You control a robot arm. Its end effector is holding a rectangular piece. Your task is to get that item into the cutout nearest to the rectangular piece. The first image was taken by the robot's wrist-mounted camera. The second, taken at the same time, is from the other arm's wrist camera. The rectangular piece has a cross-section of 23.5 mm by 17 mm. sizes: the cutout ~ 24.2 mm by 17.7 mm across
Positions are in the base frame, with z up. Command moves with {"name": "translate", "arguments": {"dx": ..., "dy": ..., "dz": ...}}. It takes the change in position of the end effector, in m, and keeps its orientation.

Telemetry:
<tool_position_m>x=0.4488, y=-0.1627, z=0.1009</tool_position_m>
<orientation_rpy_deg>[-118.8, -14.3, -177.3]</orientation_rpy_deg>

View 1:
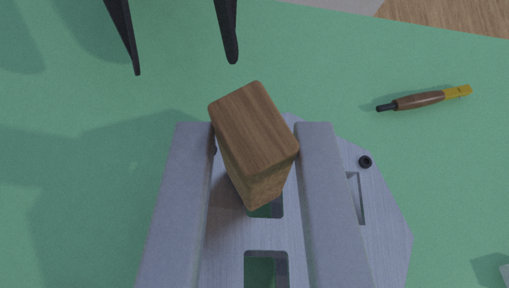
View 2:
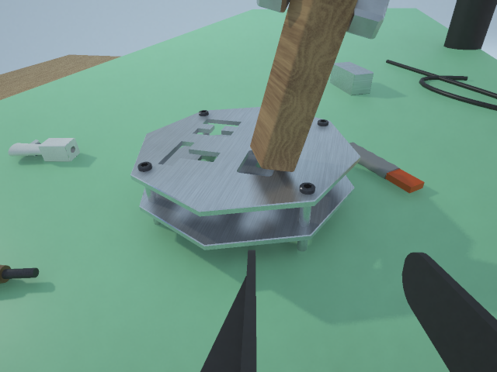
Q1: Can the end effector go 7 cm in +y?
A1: {"name": "translate", "arguments": {"dx": 0.0000, "dy": 0.0700, "dz": 0.0000}}
